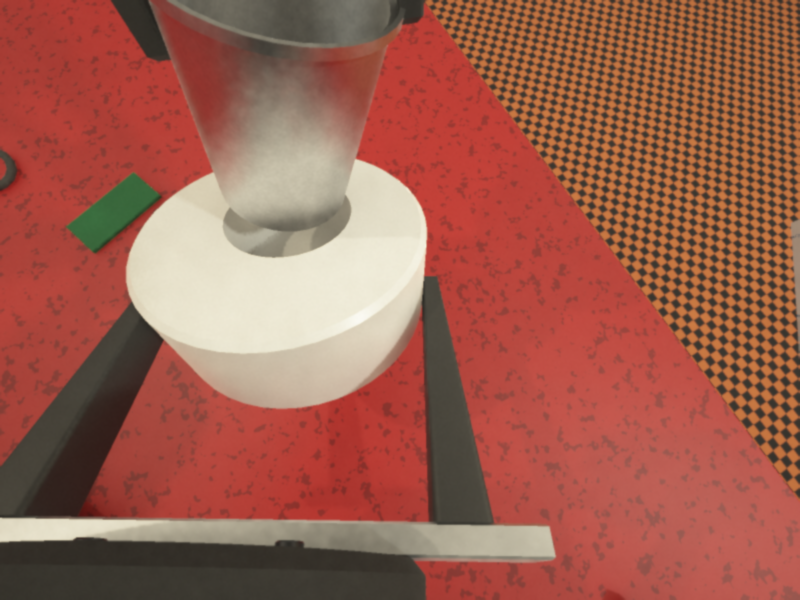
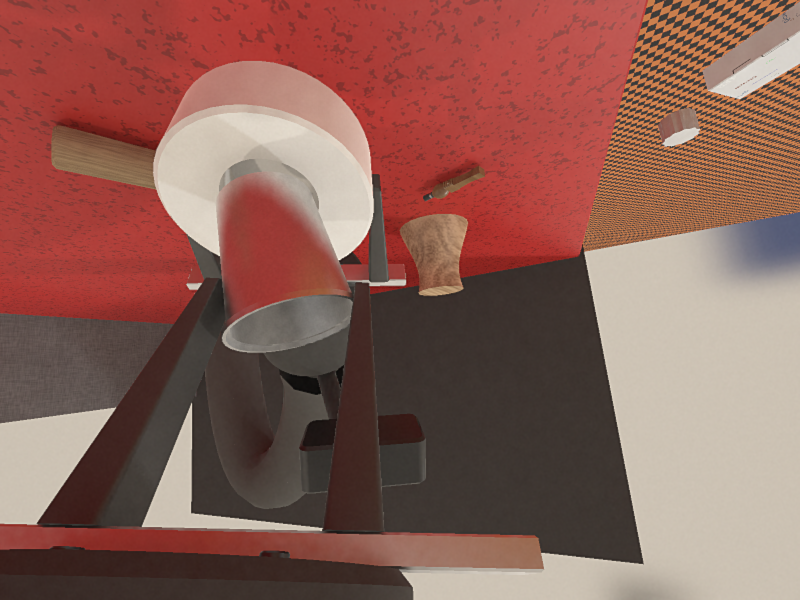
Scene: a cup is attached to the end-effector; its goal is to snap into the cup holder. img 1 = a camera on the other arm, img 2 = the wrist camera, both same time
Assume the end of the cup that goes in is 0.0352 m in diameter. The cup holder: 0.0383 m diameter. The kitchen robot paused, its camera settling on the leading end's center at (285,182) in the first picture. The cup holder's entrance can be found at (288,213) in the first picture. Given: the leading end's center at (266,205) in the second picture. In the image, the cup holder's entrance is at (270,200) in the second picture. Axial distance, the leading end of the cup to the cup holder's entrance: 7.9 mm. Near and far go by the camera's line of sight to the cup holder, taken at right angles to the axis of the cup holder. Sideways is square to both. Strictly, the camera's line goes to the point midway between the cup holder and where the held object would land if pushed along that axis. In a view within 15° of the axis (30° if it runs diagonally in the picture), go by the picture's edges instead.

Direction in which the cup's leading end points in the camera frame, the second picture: [-0.33, -0.88, 0.34]
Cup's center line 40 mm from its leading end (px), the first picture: (280,35)
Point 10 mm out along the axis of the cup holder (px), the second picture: (268,217)
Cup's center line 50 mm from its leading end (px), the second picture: (295,322)
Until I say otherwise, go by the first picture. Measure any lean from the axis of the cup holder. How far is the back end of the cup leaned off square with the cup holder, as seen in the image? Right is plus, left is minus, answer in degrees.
10°
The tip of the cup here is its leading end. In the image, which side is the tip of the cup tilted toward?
Left
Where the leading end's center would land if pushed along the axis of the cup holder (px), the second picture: (269,192)
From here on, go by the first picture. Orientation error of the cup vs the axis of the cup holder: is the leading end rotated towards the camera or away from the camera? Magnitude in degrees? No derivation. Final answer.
Away, 16°
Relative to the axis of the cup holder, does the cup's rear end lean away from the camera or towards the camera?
Towards
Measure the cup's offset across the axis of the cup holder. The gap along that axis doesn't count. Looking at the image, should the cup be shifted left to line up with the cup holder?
Yes
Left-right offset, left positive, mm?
-1.7 mm
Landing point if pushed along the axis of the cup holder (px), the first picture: (291,205)
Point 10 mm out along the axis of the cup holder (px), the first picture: (279,184)
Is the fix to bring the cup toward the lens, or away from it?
Toward the lens, 3.9 mm.
